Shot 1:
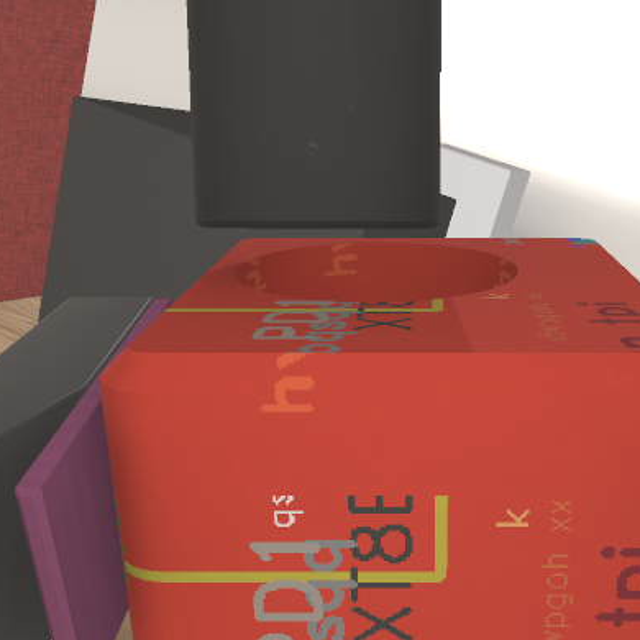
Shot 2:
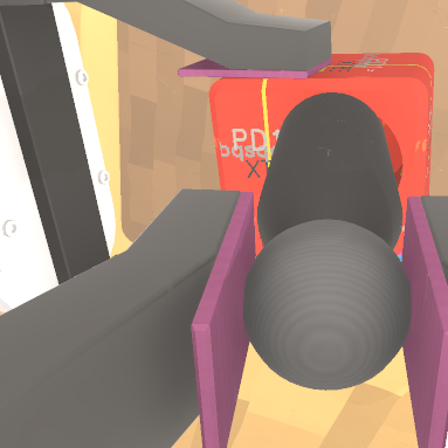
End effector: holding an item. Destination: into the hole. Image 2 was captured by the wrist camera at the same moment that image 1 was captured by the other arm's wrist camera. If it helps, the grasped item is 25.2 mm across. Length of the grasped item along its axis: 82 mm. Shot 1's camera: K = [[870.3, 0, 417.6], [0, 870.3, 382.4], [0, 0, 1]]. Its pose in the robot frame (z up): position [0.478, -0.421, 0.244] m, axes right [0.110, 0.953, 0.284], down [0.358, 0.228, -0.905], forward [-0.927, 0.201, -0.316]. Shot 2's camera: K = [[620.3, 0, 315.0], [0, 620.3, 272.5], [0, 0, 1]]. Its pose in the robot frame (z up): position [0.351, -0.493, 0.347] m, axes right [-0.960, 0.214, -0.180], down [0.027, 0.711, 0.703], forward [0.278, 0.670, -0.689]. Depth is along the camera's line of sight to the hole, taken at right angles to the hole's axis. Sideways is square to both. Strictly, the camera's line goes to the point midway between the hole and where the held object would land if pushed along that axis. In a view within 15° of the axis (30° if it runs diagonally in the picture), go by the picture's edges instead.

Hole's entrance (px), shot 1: [377, 267]
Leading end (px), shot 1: [319, 227]
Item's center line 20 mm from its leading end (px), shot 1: [316, 26]
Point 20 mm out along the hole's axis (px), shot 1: [373, 70]
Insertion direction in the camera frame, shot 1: [0.00, 0.94, 0.33]
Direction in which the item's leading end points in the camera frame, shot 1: [0.00, 0.99, 0.16]
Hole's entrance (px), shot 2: [340, 165]
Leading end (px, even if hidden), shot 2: [331, 146]
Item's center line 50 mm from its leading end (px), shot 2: [329, 238]
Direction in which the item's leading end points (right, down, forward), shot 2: [0.03, -0.48, 0.88]
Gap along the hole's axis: 4.5 mm
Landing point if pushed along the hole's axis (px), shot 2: [335, 141]
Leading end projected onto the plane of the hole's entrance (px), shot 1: [321, 270]
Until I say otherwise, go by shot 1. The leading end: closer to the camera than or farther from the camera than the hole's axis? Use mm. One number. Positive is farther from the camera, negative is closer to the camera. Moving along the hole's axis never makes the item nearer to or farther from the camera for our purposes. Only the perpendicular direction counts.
-0.6
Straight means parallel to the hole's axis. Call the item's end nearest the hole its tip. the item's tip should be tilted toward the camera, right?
no
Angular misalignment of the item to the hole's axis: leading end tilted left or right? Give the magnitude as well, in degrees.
Left, 1 deg
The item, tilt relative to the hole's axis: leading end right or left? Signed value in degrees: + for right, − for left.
-1
